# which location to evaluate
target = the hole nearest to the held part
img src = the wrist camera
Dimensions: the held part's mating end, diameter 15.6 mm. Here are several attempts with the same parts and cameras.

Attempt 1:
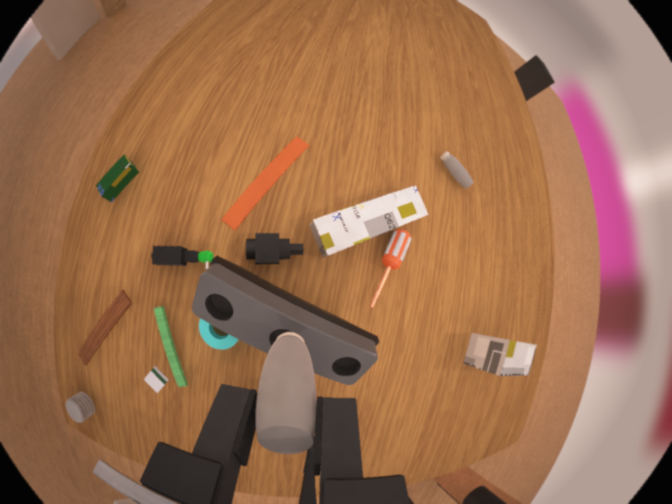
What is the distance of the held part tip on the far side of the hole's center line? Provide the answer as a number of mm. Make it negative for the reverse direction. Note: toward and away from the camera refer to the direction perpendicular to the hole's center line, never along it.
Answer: -11
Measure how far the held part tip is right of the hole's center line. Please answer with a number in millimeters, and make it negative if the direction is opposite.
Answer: 4
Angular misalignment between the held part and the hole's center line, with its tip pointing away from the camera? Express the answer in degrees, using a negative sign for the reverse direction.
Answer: 9
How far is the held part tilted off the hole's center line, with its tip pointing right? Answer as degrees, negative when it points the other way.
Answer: -4
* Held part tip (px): (290,342)

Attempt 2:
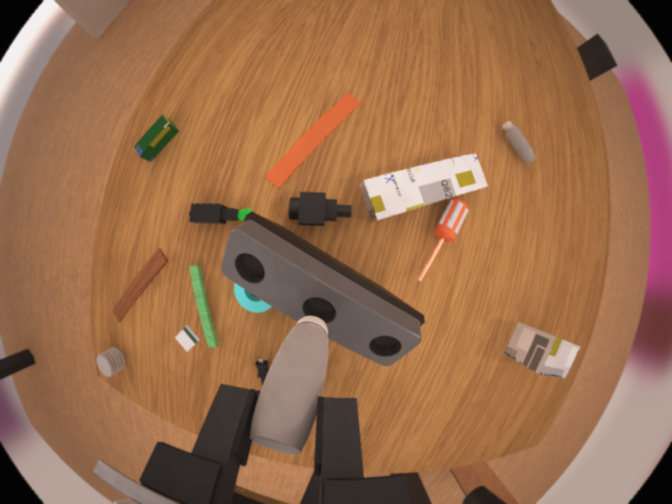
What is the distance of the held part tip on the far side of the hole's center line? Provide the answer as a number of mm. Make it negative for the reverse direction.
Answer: 0
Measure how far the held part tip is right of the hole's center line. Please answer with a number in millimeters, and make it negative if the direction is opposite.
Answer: 0
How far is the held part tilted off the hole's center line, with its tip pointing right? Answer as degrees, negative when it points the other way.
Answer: -3
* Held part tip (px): (313,325)
